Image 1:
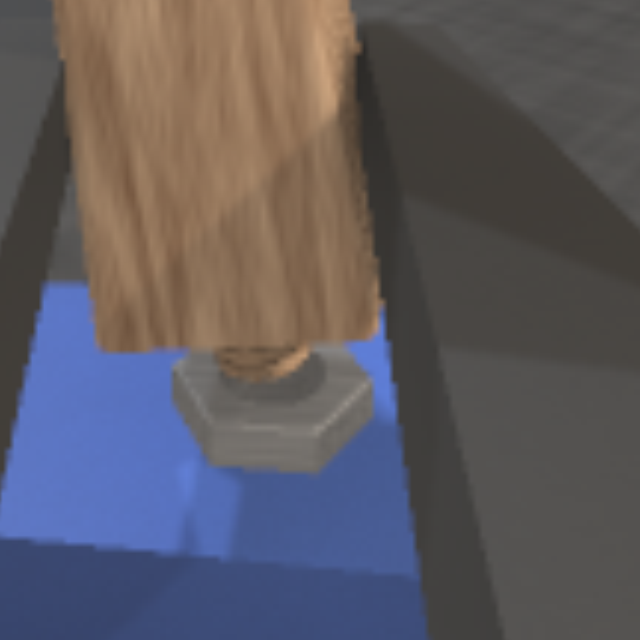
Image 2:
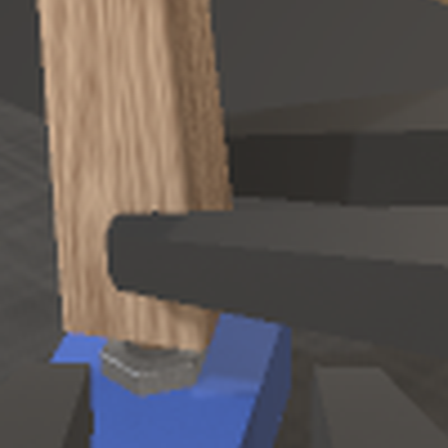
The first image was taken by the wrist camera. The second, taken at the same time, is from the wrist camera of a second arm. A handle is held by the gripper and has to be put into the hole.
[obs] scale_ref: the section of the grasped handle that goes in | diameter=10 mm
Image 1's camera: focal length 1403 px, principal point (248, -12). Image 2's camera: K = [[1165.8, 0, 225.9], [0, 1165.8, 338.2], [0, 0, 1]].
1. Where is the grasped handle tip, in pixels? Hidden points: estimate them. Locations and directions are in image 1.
(263, 351)
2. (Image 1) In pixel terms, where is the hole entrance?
(272, 369)
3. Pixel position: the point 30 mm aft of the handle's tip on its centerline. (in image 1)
(219, 76)
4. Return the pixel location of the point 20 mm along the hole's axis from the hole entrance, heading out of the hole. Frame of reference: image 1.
(276, 192)
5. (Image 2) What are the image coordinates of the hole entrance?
(153, 342)
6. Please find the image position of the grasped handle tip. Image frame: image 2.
(157, 332)
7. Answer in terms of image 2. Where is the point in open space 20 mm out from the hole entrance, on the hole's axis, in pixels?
(146, 248)
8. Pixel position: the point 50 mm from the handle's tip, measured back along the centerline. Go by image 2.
(134, 94)
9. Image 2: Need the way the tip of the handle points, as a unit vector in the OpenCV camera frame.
[0.03, 0.72, 0.70]
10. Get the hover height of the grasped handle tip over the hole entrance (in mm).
2.9 mm
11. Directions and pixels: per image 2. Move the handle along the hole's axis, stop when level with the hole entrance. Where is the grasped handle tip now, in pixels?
(158, 345)
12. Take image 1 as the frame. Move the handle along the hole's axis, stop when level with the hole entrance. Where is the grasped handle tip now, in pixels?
(262, 376)
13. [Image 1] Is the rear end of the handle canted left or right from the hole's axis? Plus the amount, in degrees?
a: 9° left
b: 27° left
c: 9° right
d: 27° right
a
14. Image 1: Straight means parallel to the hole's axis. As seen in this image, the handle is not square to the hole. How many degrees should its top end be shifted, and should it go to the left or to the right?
9 degrees, to the right
